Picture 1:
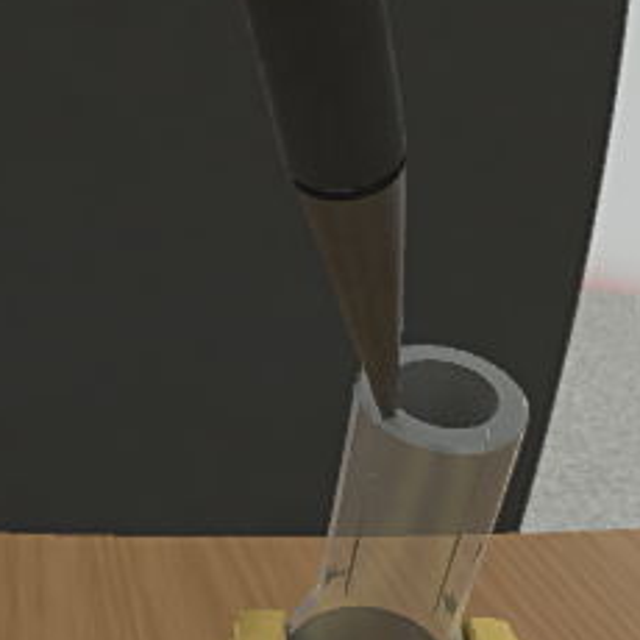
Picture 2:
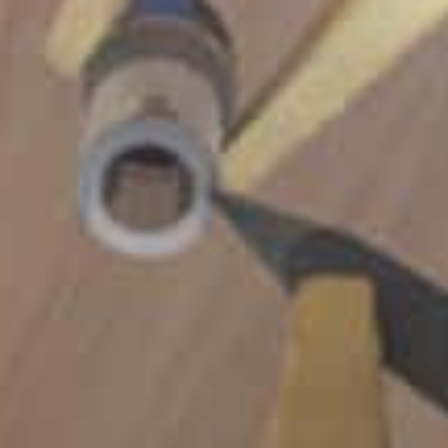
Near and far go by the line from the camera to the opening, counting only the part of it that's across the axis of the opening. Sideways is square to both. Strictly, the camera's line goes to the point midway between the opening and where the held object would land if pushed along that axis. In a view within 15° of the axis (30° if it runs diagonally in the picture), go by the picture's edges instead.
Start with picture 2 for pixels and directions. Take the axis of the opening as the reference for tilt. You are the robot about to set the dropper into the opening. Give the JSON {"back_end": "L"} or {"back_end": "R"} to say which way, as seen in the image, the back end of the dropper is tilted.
{"back_end": "R"}
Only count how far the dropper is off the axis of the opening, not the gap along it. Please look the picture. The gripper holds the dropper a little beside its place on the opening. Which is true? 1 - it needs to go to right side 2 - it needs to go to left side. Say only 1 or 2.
2
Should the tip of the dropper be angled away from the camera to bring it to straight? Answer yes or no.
no
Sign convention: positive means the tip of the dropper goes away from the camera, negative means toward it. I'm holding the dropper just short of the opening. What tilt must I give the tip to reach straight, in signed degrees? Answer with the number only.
-3
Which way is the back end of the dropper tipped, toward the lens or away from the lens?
Toward the lens
